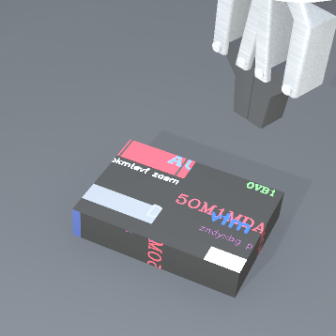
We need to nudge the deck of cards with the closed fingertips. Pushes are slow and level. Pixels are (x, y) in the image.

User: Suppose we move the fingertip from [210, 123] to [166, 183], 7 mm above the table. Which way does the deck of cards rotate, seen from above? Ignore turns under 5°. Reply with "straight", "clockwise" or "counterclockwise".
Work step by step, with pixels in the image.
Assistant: In the image, it goes mostly down.
The center of mass is at [179, 213].
The push's line passes left of the center of mass.
Pushing down, left of the center of mass, turns it counterclockwise.
Answer: counterclockwise
